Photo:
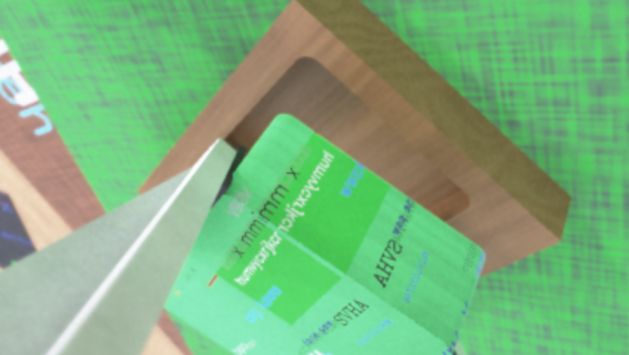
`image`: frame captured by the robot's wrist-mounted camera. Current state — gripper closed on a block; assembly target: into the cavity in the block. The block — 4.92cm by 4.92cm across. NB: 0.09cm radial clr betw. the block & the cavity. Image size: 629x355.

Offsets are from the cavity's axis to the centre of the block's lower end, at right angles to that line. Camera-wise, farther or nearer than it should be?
Nearer

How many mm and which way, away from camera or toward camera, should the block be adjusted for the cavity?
6.2 mm away from the camera.

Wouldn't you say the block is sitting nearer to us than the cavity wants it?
Yes

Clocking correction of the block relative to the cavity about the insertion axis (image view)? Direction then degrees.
CW 9 deg

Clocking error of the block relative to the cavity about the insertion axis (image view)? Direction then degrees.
CCW 9 deg

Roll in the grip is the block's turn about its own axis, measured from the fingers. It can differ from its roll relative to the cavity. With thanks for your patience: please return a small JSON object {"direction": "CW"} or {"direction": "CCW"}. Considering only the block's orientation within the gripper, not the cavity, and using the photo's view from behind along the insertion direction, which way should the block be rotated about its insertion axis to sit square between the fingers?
{"direction": "CW"}

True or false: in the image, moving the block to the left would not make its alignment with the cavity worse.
True

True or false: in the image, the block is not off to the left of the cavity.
True

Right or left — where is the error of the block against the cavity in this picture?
Right
